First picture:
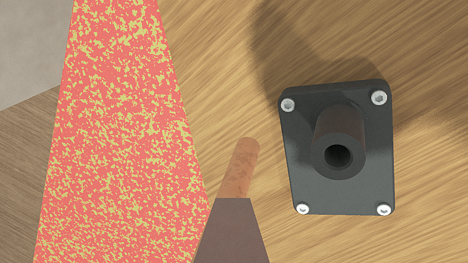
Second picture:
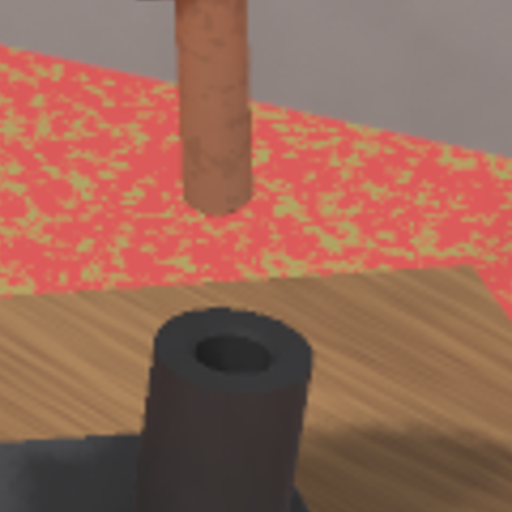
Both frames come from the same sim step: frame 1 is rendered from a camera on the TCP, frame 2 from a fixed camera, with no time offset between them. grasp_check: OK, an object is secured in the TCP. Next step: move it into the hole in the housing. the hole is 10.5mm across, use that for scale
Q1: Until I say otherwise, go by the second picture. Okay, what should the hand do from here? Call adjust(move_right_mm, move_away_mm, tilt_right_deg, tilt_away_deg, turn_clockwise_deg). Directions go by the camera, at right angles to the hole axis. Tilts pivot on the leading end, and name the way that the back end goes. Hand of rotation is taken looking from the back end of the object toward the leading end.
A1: adjust(5.1, -35.3, 9, 4, 0)
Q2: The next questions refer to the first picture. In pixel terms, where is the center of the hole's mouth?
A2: (337, 157)
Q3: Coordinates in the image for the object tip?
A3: (249, 144)
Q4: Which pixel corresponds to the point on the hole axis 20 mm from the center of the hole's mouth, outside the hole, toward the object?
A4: (334, 184)
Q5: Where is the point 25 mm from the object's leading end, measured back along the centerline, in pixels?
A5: (235, 185)
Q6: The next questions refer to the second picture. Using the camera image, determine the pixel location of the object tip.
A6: (218, 201)
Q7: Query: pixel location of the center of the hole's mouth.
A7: (233, 349)
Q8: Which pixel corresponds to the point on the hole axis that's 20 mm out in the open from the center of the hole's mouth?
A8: (252, 224)
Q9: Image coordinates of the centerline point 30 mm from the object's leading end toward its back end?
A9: (211, 24)
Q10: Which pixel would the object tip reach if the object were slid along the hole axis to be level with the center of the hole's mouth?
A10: (216, 217)
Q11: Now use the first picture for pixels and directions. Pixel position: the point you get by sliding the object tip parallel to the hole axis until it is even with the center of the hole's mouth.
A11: (250, 142)
